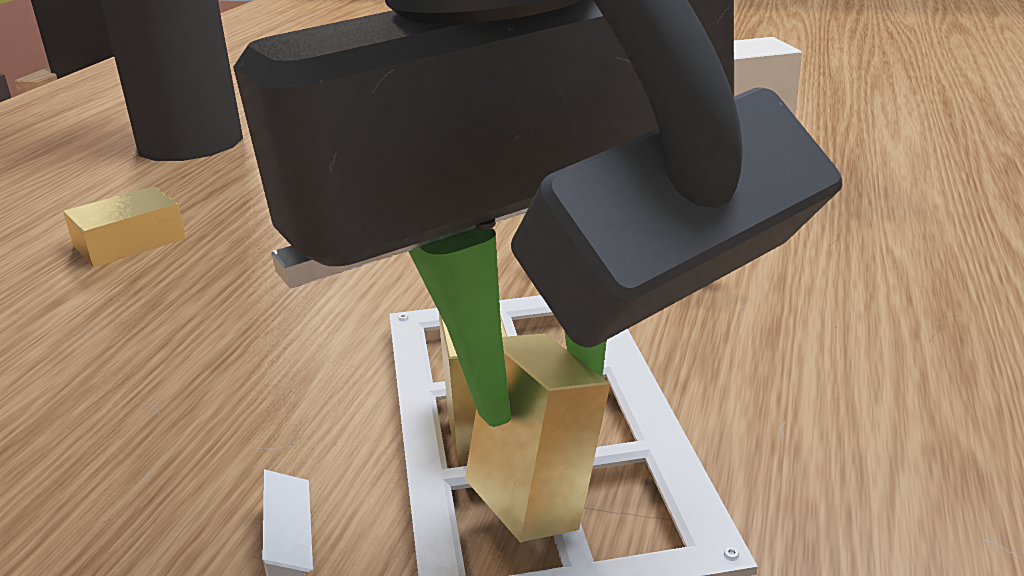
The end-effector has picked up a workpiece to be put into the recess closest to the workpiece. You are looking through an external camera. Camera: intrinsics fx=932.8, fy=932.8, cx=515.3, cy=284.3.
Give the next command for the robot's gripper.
Tilt the workpiece's top 12° left and 9° closer to the camera, pivoting on its bottom. Turn it 20° clockwise, as seen from its top. Move the workpiece 5.2 mm left. Then push it straight in.
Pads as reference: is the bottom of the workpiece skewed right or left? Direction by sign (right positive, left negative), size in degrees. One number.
-17
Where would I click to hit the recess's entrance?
(503, 520)
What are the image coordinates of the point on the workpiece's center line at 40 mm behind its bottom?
(542, 384)
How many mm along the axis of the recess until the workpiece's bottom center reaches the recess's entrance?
5.7 mm
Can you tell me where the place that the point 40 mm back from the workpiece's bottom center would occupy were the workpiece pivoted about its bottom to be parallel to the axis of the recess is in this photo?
(514, 394)
